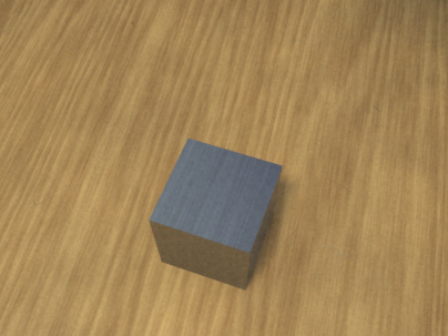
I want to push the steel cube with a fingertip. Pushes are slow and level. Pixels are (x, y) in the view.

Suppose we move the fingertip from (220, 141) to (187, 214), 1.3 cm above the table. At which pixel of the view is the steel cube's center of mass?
(217, 217)

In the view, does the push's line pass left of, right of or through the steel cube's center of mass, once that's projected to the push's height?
Left of it

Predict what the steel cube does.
It slides, and turns counterclockwise by about 35° (seen from above).
